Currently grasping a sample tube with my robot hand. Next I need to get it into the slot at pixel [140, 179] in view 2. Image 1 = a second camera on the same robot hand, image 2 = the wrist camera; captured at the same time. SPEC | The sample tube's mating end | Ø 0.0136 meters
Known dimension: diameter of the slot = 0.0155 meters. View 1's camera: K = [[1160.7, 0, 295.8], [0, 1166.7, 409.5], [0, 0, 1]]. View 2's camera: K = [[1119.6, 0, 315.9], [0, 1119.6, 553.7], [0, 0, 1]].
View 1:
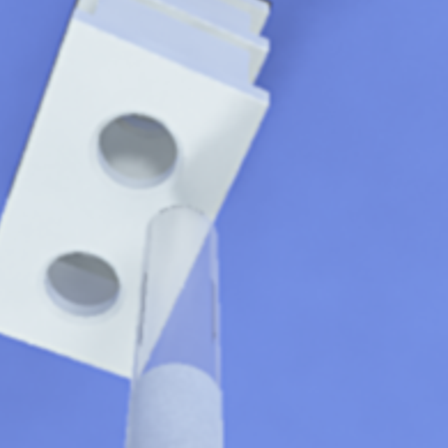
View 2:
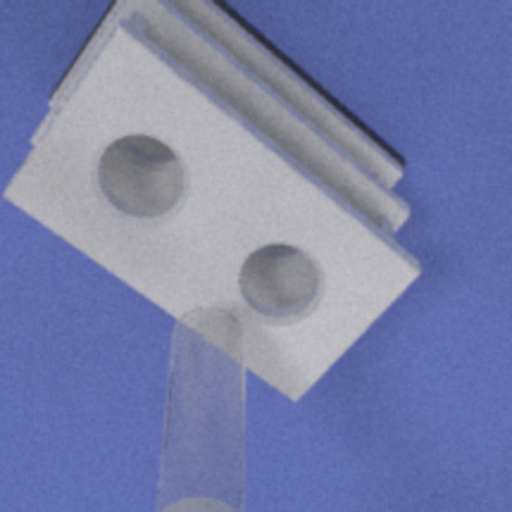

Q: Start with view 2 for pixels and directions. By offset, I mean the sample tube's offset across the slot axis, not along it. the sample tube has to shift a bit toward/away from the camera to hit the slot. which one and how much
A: toward, 21.9 mm
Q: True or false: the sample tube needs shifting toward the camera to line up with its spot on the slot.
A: True
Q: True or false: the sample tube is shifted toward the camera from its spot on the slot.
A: False
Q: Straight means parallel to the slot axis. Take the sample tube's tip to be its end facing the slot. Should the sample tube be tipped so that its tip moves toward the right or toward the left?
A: Its tip should move toward the right.
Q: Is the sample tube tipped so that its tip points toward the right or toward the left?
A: Its tip points toward the left.
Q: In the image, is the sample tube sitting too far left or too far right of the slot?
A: Right
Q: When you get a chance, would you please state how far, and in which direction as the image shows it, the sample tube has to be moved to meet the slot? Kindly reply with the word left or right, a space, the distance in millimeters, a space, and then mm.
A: left 17.4 mm
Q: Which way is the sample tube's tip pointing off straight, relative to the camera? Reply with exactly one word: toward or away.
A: toward
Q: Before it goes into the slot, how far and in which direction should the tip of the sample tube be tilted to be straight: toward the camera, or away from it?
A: 3° away from the camera
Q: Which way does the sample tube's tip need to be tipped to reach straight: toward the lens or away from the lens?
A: Away from the lens, by 3°.
